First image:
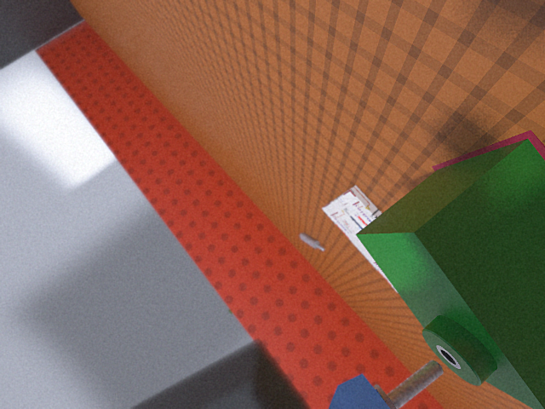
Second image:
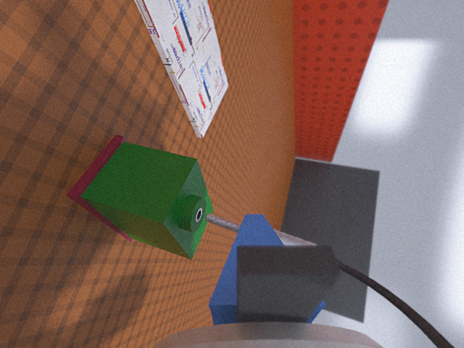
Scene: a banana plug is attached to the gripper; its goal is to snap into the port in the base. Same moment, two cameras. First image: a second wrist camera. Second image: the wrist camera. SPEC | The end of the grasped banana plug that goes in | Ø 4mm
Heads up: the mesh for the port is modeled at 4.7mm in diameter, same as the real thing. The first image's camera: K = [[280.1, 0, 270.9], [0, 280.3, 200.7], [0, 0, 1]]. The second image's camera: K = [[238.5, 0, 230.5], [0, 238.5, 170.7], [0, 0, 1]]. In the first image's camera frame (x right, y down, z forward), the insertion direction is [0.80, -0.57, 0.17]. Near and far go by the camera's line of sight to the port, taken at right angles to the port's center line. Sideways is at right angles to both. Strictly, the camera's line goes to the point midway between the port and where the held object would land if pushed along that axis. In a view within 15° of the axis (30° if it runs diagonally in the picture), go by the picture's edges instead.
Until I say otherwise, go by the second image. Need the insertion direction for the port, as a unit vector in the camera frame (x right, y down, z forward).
[-0.94, -0.22, 0.26]

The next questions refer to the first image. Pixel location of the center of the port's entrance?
x=448, y=356

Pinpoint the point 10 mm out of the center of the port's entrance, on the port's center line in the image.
x=423, y=380

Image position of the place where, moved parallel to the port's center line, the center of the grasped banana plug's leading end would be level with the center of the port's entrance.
x=447, y=356

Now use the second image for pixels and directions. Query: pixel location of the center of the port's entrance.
x=199, y=215

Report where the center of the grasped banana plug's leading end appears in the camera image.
x=206, y=216

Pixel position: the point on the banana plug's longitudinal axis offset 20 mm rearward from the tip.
x=244, y=230

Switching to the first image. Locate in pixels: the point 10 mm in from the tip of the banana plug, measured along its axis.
x=411, y=386

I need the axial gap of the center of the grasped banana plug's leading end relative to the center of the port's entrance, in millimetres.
3.8 mm

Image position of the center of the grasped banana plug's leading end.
x=438, y=365

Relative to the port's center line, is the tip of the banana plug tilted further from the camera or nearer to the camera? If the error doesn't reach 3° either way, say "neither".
Further

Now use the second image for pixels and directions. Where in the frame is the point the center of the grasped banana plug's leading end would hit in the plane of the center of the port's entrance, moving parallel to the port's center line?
x=199, y=214

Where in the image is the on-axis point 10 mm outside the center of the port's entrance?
x=217, y=220

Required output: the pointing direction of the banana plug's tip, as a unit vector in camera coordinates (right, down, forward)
[-0.94, -0.30, 0.18]
